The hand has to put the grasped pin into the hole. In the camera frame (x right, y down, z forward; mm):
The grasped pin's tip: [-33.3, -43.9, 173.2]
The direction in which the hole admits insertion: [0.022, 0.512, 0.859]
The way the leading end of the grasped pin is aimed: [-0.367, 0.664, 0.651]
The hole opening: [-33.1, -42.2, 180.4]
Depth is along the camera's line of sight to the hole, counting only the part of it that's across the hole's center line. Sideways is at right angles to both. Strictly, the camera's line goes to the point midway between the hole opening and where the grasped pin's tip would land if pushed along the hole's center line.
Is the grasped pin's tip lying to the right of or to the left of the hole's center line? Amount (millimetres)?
left, 0.6 mm

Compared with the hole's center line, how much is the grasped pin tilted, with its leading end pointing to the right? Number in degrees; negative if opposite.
-26

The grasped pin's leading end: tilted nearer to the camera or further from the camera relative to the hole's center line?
nearer

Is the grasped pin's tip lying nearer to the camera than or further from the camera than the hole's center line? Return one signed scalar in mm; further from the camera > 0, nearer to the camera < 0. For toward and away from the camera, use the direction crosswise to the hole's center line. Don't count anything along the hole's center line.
-2.1
